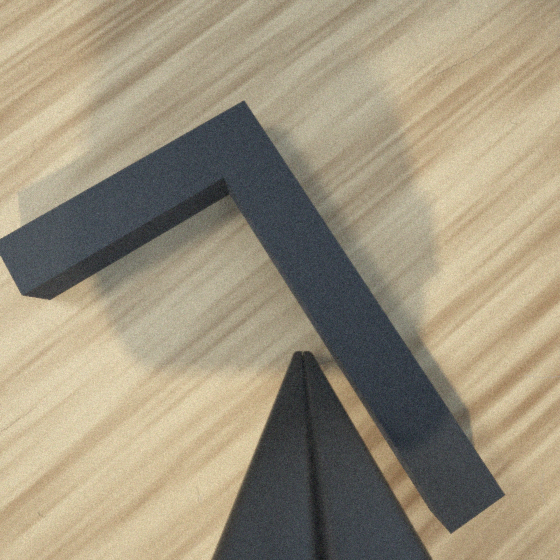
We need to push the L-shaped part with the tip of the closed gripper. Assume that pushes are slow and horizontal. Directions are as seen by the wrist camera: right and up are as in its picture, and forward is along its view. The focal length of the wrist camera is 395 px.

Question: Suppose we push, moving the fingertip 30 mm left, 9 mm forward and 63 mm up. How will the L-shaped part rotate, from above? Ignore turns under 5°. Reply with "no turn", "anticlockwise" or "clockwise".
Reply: no turn

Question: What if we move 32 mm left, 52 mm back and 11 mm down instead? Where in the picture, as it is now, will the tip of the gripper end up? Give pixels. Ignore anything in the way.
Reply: (153, 460)
